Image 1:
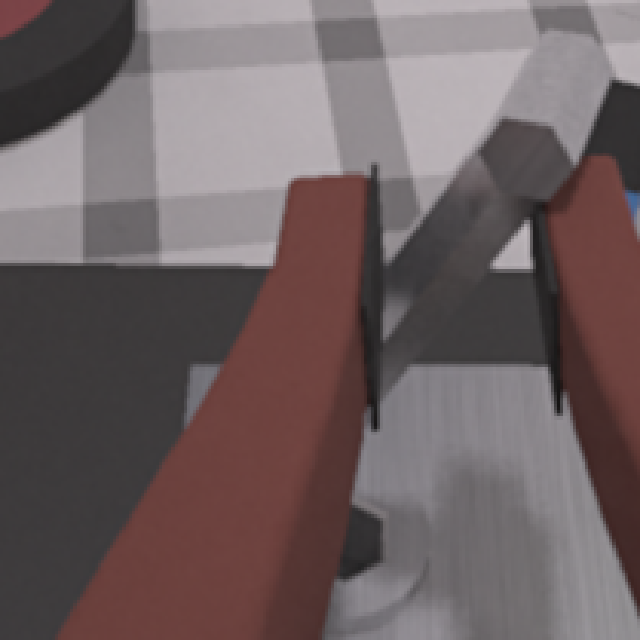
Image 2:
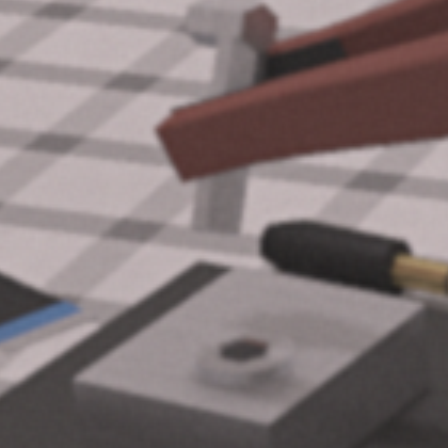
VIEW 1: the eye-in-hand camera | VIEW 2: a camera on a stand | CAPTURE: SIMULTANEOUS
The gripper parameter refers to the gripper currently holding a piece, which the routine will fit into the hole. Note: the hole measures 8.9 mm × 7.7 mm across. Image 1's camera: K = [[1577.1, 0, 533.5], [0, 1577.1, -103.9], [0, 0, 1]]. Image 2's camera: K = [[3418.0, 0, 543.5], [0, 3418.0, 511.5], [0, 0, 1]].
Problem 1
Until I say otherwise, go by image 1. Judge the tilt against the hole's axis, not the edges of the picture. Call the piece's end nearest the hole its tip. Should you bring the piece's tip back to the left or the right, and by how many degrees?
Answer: The right, 25°
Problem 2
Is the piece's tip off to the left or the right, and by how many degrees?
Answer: The left, 25°
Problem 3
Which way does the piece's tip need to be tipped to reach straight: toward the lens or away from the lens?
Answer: Away from the lens, by 3°.
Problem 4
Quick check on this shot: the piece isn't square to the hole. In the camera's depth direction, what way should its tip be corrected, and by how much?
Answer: Away from the camera, 3°
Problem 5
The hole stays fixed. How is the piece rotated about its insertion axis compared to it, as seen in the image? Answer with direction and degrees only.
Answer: clockwise 22 degrees
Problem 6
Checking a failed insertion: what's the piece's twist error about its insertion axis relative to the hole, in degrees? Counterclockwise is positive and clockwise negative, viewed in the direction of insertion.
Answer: -22°
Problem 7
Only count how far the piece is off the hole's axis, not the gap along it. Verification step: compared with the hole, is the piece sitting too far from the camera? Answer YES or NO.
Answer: YES
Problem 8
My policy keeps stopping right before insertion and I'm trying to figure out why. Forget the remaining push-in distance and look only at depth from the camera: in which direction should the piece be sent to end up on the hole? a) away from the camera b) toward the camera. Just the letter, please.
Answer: b
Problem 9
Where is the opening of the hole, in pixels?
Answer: (345, 536)
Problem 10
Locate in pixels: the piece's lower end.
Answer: (349, 375)
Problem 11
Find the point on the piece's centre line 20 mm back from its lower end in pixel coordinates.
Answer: (452, 242)
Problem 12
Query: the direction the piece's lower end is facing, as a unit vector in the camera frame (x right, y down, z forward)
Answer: [-0.52, 0.73, 0.44]
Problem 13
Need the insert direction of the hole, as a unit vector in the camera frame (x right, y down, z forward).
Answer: [-0.11, 0.81, 0.57]
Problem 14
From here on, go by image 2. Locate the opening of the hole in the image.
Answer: (243, 350)
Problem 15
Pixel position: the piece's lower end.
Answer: (214, 233)
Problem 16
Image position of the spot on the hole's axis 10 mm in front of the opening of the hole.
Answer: (238, 296)
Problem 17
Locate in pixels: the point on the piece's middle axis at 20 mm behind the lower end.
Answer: (232, 114)
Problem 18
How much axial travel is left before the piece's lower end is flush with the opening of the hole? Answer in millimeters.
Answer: 21.3 mm
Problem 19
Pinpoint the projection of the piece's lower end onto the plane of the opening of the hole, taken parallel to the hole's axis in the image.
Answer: (223, 347)
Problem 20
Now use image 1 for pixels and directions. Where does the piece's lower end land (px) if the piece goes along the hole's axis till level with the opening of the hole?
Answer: (339, 506)
